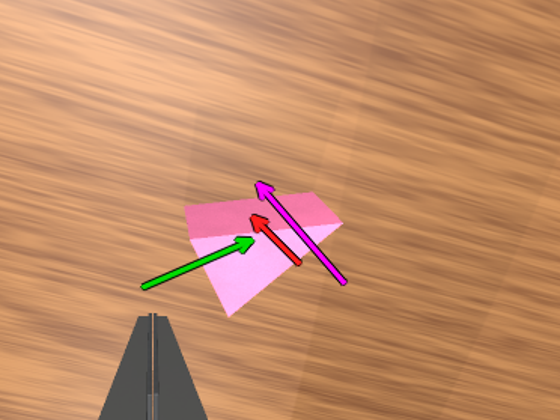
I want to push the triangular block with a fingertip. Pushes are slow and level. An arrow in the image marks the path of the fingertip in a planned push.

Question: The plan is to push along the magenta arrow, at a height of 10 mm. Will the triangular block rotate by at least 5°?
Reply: Yes
